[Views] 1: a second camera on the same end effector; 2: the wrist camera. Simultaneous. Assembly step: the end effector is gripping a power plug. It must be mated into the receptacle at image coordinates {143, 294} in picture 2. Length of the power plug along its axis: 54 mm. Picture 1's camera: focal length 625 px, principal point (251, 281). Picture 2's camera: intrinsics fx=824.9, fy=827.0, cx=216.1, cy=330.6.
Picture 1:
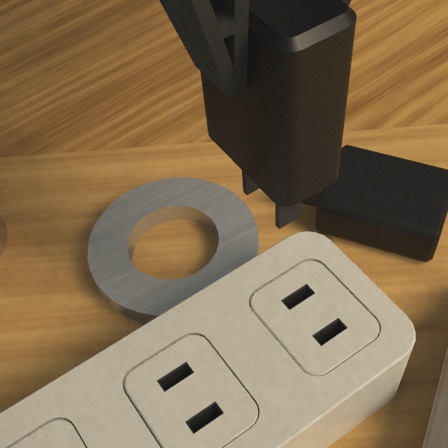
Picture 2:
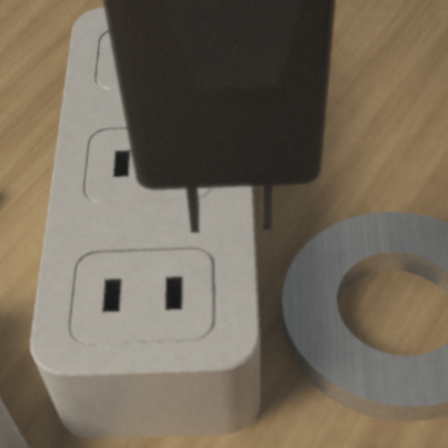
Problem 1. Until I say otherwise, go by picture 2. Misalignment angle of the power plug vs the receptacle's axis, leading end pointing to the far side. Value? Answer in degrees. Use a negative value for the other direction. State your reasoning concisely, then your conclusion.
If it were straight, the power plug would be seen about 41° from end-on
It's seen about 40° from end-on
Its upper end leans 41 - 40 = 1° to the near side, so its leading end points to the far side
Answer: 1

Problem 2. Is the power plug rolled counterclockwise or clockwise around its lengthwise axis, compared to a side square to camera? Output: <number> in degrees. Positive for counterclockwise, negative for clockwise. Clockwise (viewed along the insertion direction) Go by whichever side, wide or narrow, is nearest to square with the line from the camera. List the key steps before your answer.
Across its leading end, its midline runs from (191, 220) to (270, 217)
Square to the camera, that would run from (191, 221) to (270, 217)
So it's rolled about 1° clockwise
Answer: -1

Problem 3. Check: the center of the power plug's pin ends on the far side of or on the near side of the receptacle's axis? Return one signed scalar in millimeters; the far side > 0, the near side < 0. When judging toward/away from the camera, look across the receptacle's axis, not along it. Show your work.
Picture 2: leading end at (230, 219), receptacle at (143, 294)
Picture 1: leading end at (271, 204), receptacle at (313, 313)
Let g be the gap along the axis, d the offset away from picture 2's camera, and s the offset to the right in picture 2
s ≈ 18.4 mm
In picture 2 it looks 10.0 mm out along the axis: 0.59 g + 0.8 d - 0.07 s = 10.0
In picture 1 it looks 24.6 mm out along the axis: 0.5 g - 0.65 d + 0.57 s = 24.6
Solving: g = 23.8 mm, d = -3.4 mm
Answer: -3.4

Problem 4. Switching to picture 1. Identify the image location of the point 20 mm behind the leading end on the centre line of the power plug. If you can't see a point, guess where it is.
(271, 141)

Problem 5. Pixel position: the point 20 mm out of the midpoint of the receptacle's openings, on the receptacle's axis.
(317, 269)

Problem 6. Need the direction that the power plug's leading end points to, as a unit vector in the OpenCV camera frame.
[0.04, 0.55, 0.83]

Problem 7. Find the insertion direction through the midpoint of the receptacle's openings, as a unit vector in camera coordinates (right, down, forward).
[0.05, 0.55, 0.84]

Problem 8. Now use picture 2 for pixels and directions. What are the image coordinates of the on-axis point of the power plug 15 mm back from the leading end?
(227, 159)

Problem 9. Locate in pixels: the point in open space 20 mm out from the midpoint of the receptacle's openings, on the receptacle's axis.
(129, 230)

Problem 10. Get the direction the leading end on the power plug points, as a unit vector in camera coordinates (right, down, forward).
[0.05, 0.53, 0.84]

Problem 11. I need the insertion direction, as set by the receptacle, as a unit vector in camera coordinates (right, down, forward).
[0.05, 0.55, 0.84]

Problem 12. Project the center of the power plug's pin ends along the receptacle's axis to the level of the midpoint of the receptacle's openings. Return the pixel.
(234, 296)

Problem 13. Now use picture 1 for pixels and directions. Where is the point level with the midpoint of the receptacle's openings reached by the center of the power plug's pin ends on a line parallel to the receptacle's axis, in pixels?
(273, 262)

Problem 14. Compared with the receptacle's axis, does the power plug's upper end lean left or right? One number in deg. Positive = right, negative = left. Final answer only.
1

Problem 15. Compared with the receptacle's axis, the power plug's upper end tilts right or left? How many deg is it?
1° right

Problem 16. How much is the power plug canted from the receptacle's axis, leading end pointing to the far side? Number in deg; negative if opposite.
0
